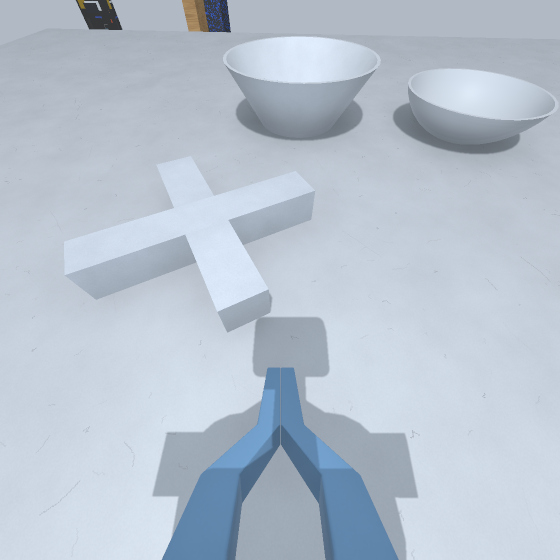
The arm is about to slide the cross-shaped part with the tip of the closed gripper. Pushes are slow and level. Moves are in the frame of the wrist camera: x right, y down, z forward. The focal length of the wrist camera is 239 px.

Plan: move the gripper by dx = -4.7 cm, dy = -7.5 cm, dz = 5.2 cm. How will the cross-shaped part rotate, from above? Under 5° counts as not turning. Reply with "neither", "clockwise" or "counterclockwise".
neither

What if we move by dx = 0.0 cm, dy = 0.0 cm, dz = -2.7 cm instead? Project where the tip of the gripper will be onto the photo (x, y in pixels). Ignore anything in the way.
(280, 408)

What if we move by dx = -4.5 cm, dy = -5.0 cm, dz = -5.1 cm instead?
(105, 262)

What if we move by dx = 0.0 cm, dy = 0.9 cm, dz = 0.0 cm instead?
(280, 395)
